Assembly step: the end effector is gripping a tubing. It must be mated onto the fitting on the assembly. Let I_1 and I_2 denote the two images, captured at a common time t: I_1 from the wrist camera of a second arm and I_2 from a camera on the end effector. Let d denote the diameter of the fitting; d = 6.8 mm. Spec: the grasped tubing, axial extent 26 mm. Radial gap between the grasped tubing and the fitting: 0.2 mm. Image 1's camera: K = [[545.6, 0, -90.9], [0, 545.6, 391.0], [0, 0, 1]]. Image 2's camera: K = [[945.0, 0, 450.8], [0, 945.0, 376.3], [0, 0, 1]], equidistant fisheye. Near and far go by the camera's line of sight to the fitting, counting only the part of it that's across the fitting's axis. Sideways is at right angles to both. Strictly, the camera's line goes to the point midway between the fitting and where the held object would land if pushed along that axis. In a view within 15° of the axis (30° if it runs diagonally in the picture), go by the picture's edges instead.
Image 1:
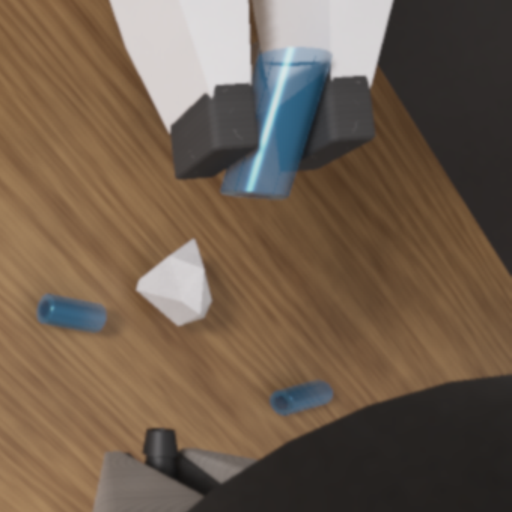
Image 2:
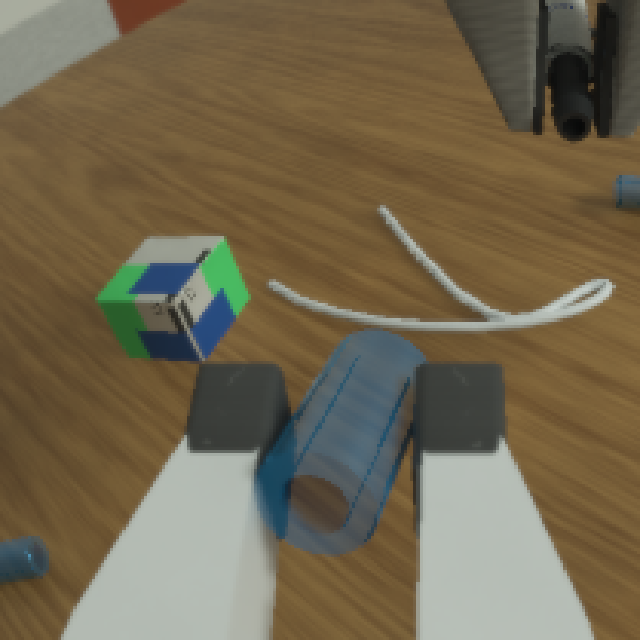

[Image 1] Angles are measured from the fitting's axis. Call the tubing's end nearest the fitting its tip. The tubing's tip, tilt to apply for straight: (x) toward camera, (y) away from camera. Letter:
x

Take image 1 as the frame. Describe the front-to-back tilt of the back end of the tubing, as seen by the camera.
Leaning toward the camera

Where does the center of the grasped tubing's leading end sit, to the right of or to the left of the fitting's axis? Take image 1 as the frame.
right

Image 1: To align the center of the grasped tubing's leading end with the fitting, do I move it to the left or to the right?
left

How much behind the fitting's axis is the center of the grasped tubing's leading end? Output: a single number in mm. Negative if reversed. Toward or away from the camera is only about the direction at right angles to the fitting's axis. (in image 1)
20.3

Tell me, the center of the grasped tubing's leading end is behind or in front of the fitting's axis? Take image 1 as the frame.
behind

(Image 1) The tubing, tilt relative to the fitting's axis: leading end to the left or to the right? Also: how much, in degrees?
left, 14°

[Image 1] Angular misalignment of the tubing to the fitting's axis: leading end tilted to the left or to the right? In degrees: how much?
left, 14°

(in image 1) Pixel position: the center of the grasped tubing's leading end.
[252, 195]

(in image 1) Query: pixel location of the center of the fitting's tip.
[160, 429]

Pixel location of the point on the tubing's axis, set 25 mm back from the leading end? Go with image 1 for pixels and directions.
[292, 63]

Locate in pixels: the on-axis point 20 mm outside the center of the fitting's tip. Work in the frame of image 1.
[161, 330]

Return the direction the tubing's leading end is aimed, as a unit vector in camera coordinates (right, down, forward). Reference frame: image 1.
[-0.12, 0.94, 0.31]

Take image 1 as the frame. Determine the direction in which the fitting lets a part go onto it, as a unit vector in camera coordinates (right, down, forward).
[0.03, 1.00, 0.08]

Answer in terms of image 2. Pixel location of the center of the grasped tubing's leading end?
[380, 375]

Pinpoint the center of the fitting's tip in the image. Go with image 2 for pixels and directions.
[574, 127]

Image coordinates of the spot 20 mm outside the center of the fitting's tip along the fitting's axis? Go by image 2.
[581, 196]

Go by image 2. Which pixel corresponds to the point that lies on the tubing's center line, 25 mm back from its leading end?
[317, 498]

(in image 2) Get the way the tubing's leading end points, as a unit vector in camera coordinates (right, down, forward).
[0.19, -0.49, 0.85]

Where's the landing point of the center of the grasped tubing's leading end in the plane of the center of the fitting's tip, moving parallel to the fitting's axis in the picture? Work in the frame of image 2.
[416, 167]

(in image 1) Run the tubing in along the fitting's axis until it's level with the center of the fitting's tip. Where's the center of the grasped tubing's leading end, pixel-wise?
[248, 419]

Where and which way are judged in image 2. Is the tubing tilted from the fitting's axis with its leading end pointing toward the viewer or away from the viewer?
away

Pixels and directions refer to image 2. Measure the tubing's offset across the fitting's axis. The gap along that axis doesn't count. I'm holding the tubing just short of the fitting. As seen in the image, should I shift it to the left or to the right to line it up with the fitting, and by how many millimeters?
To the right, 24.4 mm

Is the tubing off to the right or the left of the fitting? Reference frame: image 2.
It's off to the left.
